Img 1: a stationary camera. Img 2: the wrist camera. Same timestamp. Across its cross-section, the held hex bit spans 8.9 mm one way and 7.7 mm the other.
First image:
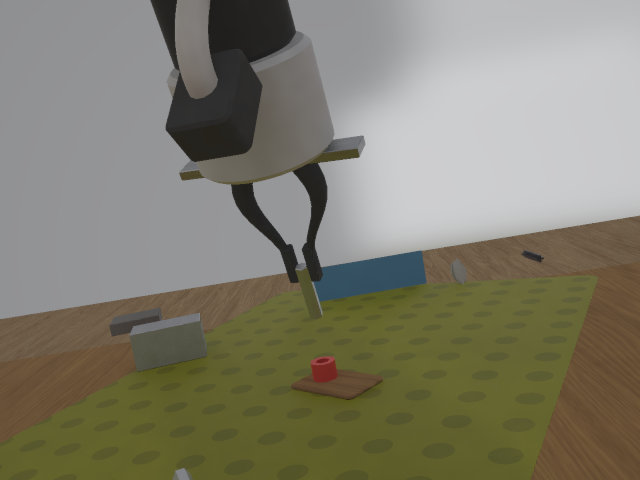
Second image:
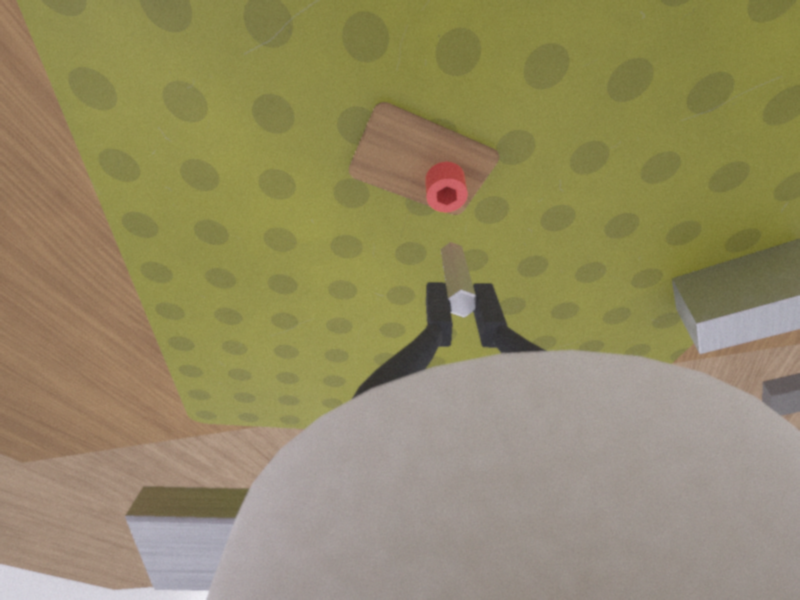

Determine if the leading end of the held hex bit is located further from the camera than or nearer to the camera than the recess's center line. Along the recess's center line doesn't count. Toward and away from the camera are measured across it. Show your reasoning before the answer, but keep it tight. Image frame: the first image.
The first image: tip at [316, 316], recess at [322, 360]
The second image: tip at [451, 252], recess at [447, 196]
Let g be the gap along the axis, d the offset away from the first image's camera, and s the offset to the right in the first image
s ≈ 1.4 mm
In the first image it looks 28.7 mm out along the axis: 0.95 g + 0.31 d = 28.7
In the second image it looks 20.1 mm out along the axis: 0.6 g + 0.78 d + 0.15 s = 20.1
Solving: g = 29.2 mm, d = 3.0 mm
Answer: Further

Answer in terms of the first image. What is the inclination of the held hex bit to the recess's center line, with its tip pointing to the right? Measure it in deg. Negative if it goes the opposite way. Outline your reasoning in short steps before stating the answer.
Tip at [316, 316]
30 mm back along its center line: [305, 278]
If it were straight, that would be at [309, 271]
The difference has a component of 5.0 px to the left
At about 1.57 px/mm, that's 5.0 / 1.57 = 3.2 mm
Its rear end leans asin(3.2 / 30) = 6° that way, so its tip points to the right
Answer: 6

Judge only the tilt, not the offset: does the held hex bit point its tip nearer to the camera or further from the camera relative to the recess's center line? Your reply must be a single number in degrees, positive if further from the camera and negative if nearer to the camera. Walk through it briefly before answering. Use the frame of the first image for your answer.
If it were straight, the held hex bit would be seen about 76° from end-on
It's seen about 55° from end-on
Its rear end leans 76 - 55 = 21° nearer to the camera, so its tip points further from the camera
Answer: 21

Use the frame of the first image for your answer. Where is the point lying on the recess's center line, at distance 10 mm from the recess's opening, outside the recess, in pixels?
[320, 346]

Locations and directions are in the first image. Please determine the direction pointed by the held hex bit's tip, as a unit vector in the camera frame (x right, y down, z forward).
[0.25, 0.84, 0.48]

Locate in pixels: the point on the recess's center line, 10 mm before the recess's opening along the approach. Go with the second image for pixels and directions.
[449, 211]

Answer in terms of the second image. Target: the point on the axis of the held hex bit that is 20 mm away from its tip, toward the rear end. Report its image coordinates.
[456, 275]

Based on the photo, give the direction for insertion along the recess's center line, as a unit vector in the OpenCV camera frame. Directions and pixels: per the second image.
[-0.01, -0.76, 0.65]

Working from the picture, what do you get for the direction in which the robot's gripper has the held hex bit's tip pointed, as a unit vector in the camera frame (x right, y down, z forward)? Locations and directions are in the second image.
[0.02, -0.47, 0.88]

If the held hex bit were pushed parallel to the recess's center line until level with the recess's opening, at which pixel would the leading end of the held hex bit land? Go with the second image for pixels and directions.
[445, 202]

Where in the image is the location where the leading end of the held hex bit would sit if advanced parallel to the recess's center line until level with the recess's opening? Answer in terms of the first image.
[324, 358]
